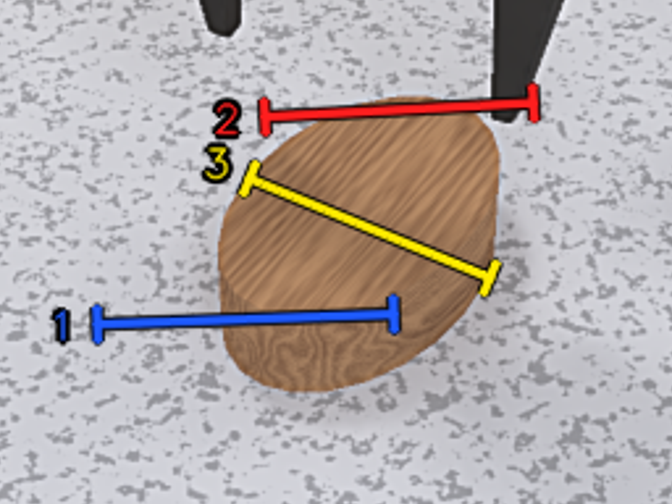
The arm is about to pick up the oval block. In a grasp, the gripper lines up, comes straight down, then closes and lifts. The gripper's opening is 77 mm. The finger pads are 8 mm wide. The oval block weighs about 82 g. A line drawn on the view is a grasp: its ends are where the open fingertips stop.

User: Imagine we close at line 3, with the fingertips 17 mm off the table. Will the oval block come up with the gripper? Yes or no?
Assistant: Yes
